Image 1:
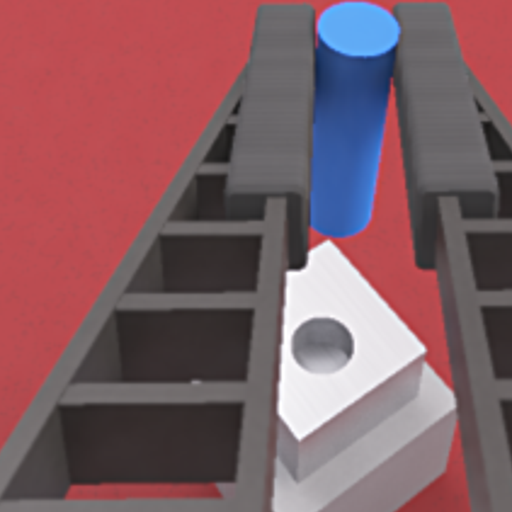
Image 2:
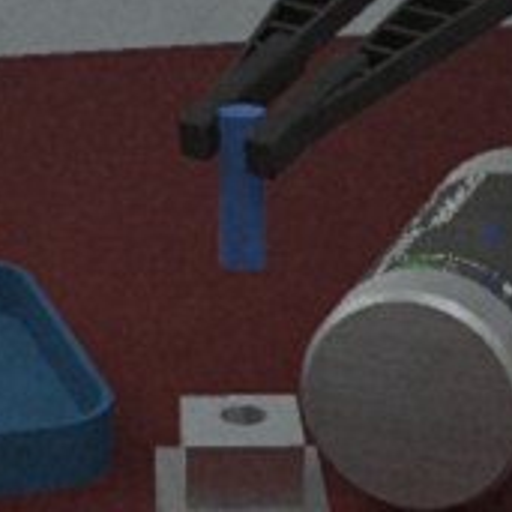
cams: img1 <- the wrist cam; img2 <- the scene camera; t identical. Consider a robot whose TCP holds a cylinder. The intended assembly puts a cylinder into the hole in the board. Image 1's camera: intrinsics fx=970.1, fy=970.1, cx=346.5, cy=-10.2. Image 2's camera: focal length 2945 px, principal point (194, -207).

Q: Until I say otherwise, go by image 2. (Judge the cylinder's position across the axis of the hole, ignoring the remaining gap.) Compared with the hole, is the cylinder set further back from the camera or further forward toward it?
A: Further back
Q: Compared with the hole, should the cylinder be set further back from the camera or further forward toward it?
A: Further forward
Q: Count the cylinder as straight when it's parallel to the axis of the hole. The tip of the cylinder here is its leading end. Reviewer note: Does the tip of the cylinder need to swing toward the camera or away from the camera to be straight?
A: The tip needs to swing 1.7° away from the camera.
